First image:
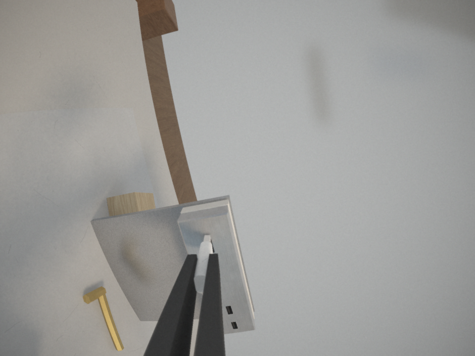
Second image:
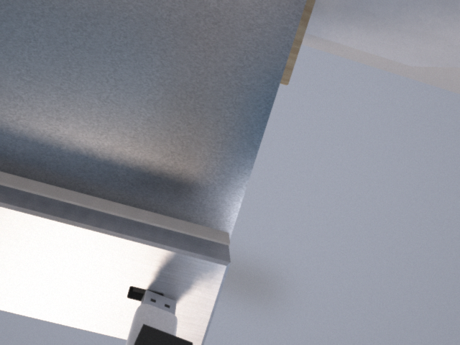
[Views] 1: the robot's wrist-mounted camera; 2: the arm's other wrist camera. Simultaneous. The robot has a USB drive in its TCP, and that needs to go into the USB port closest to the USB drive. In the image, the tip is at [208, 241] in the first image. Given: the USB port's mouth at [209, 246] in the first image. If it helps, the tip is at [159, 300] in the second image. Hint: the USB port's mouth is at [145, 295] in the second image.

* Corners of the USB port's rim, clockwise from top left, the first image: [204, 240], [211, 239], [214, 252], [208, 253]
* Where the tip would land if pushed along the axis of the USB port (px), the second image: [159, 299]
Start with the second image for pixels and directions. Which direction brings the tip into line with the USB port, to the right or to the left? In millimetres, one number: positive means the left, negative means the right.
5.3
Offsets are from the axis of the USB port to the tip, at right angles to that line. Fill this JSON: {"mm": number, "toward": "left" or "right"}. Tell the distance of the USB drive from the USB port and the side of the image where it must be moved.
{"mm": 5.3, "toward": "left"}
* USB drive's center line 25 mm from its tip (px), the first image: [205, 259]
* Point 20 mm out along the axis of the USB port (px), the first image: [208, 260]
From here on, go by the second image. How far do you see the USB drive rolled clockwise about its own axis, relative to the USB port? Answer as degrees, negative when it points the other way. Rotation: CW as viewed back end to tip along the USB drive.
7.9
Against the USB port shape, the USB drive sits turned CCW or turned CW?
CW
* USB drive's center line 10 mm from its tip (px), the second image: [156, 315]
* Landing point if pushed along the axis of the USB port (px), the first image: [208, 240]
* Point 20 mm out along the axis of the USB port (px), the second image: [137, 326]
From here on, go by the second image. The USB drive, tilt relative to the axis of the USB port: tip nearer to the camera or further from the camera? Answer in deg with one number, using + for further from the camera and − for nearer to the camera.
0.1
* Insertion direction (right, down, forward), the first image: [-0.05, -0.23, 0.97]
